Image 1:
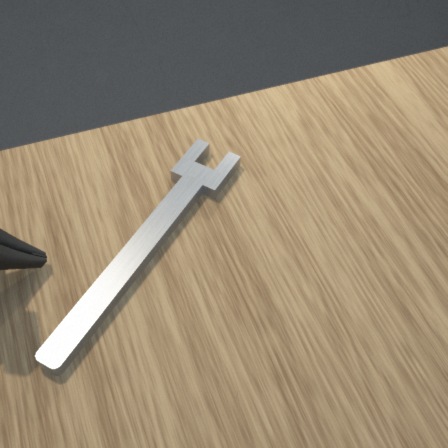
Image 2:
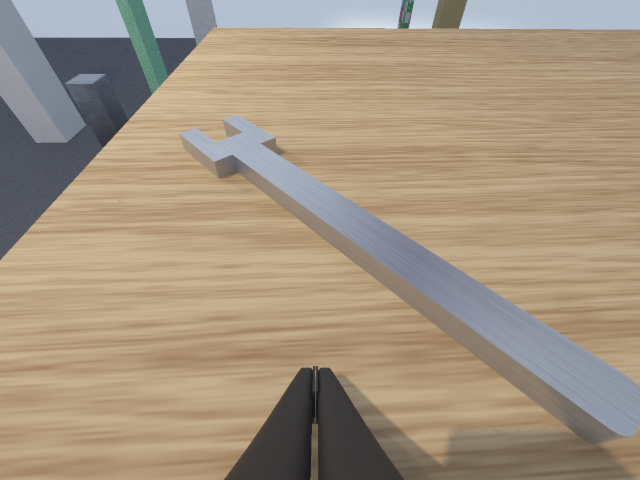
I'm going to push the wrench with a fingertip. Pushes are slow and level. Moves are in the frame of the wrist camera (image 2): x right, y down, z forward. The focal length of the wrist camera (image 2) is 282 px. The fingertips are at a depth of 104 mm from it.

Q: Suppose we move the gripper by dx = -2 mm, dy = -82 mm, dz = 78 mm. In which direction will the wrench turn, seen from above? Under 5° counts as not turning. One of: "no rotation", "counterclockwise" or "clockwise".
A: no rotation

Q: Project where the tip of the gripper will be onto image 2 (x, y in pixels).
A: [313, 192]

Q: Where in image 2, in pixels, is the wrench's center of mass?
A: [316, 205]

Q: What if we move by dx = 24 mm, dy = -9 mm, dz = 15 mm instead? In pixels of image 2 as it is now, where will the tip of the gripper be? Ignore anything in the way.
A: [373, 340]

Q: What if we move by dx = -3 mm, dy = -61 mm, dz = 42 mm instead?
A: [311, 222]

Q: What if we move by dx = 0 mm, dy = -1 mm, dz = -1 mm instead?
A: [315, 378]

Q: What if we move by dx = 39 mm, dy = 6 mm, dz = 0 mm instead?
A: [422, 397]
